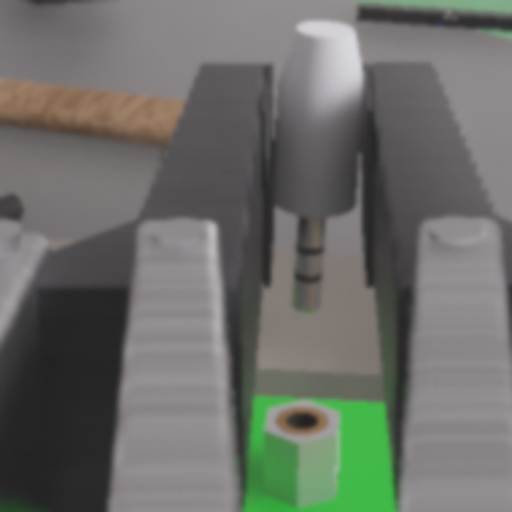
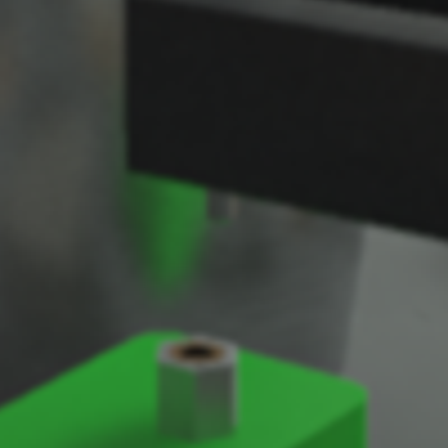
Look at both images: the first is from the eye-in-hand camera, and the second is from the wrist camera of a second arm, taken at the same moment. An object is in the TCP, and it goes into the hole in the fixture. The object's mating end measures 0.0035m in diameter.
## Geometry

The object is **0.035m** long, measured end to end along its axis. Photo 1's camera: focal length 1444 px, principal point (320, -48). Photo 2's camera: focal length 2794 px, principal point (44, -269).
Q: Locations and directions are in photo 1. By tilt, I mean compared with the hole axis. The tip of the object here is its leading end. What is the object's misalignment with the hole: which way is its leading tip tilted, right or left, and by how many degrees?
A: Left, 3 degrees
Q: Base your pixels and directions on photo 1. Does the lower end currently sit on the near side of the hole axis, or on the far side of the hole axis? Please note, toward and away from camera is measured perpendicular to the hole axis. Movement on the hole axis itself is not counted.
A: Near side
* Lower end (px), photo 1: (305, 309)
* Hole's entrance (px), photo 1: (302, 421)
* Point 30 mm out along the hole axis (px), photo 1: (307, 196)
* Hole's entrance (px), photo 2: (197, 352)
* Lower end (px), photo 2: (221, 219)
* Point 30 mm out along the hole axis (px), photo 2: (198, 102)
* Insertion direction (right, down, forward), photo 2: [0.00, 0.99, 0.17]
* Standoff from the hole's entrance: 17 mm
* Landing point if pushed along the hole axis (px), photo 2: (220, 357)
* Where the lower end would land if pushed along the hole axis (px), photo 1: (302, 433)
